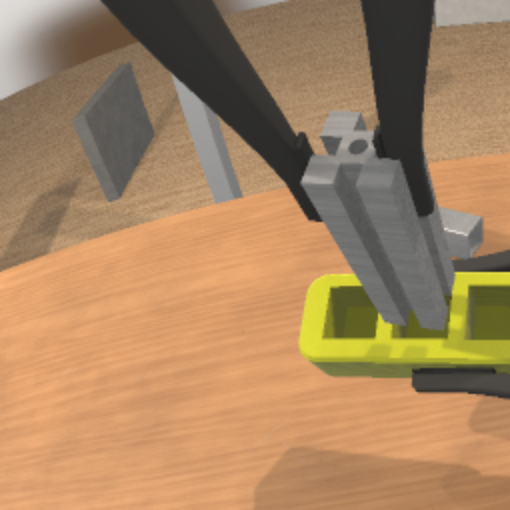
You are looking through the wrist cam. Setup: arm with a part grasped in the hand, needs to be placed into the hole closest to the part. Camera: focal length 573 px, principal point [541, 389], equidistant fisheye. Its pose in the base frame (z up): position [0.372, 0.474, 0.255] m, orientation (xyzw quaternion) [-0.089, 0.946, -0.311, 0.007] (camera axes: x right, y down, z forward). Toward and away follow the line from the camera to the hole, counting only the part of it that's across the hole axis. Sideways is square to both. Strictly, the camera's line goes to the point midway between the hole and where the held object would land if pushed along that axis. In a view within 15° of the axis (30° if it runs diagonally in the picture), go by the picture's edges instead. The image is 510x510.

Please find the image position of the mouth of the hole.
[421, 311]
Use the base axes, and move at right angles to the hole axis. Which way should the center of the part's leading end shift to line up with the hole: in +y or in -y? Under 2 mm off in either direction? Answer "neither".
neither
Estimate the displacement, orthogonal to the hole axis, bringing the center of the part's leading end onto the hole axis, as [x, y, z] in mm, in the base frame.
[3.2, -0.8, 0.3]
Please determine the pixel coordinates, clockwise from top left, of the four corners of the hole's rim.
[397, 285], [452, 284], [448, 339], [390, 339]
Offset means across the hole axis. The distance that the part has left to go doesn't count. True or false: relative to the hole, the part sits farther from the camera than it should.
False
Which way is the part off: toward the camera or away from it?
Toward the camera, 2.8 mm.
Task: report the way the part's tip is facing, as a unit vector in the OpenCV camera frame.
[-0.02, 0.26, 0.97]
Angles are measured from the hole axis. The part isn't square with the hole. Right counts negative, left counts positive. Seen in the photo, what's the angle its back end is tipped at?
-3°
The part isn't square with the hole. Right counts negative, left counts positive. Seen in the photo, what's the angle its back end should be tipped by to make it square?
3°
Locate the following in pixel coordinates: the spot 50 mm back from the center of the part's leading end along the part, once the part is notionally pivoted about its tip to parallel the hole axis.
[378, 220]
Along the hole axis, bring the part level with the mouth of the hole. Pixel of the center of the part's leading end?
[429, 315]
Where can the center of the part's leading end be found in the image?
[420, 298]
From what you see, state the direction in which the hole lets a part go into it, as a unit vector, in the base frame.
[0.00, -0.37, -0.93]
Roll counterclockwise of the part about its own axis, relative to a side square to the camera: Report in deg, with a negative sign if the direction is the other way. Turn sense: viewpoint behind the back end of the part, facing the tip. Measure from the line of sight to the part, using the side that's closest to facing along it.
-33
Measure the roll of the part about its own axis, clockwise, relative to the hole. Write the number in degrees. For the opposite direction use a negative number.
7
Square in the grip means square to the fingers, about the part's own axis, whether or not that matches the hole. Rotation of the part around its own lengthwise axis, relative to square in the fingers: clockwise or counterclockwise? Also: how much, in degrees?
Clockwise, 8°
